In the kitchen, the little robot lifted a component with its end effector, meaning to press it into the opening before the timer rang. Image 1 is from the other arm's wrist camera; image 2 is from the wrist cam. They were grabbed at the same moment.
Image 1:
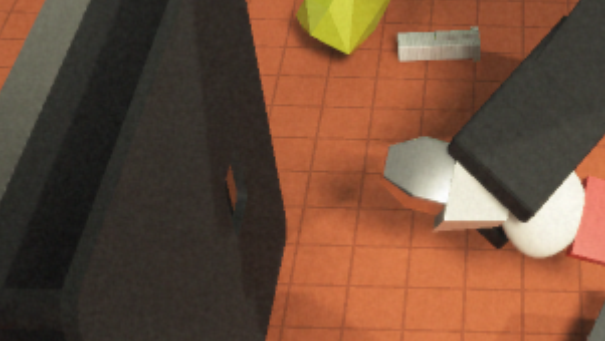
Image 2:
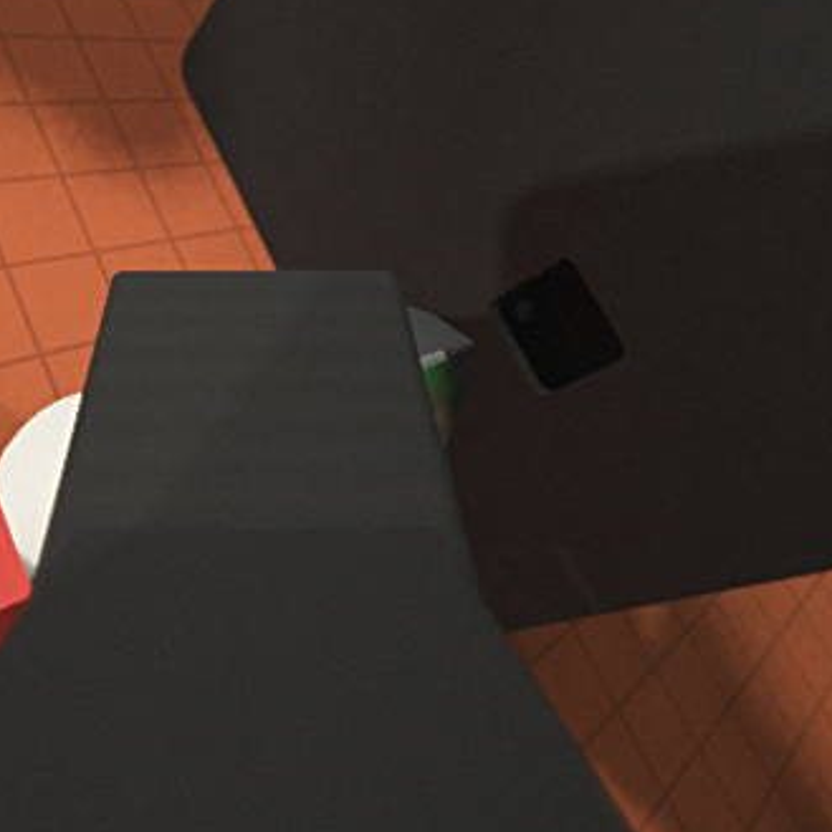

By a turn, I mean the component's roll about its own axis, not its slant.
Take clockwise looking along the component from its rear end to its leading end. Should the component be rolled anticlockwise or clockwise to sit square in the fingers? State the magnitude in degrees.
6° clockwise
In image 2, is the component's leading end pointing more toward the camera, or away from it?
away
